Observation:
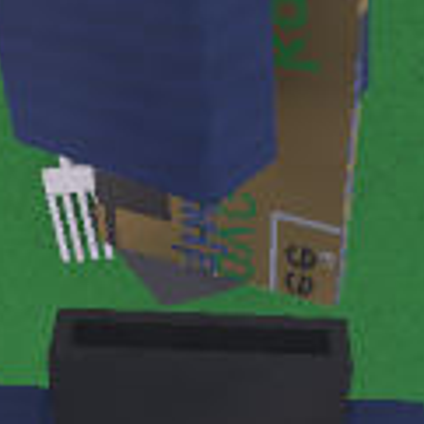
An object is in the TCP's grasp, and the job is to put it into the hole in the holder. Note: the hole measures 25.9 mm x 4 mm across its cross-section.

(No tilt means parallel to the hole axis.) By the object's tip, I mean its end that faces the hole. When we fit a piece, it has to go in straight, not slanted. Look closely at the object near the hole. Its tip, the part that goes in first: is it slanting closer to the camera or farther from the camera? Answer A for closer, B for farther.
B

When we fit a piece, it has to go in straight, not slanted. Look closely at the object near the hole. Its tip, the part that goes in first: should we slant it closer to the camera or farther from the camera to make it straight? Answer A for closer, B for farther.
A

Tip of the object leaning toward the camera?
No

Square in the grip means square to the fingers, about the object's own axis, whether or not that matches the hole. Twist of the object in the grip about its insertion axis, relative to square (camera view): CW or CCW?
CCW

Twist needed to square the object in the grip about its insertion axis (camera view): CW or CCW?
CW

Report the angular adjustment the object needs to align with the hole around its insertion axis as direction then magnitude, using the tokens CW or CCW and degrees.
CCW 24.1

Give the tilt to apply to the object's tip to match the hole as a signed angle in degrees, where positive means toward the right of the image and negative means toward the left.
-2.4°

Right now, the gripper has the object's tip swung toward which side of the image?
Right

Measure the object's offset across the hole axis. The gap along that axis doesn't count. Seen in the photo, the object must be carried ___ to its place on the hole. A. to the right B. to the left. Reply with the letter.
B
